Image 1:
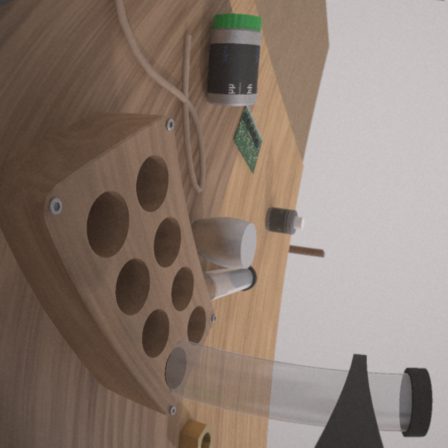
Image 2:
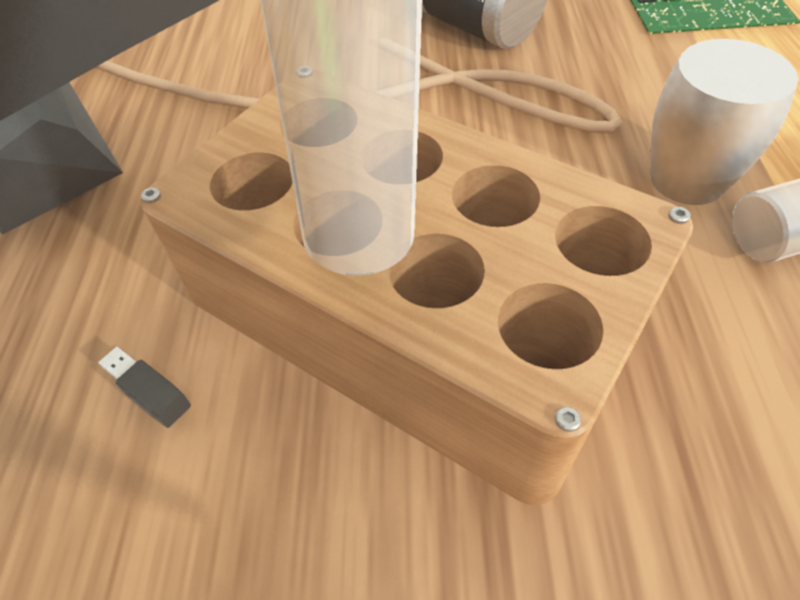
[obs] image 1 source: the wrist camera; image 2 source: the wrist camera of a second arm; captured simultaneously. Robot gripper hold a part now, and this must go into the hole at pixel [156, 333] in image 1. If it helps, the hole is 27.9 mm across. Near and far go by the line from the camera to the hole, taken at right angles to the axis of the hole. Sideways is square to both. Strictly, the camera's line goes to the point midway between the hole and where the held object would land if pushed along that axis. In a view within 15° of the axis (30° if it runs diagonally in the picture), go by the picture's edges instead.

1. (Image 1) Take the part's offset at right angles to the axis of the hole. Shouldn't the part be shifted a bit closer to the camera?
No
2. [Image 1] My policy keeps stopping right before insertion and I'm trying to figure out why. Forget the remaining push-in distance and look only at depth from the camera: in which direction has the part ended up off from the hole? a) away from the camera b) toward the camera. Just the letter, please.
b
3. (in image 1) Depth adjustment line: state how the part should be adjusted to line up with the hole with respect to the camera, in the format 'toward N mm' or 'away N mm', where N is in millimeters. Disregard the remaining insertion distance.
away 18.2 mm
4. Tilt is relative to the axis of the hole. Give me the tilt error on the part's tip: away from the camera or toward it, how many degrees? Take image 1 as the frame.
Toward the camera, 2°
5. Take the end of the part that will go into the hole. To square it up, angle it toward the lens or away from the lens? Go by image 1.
Away from the lens
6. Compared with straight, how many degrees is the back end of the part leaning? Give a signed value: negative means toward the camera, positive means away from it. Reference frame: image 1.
+2°
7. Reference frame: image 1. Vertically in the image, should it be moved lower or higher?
Higher
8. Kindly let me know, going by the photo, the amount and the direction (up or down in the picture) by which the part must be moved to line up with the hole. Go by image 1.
Up, 12.9 mm
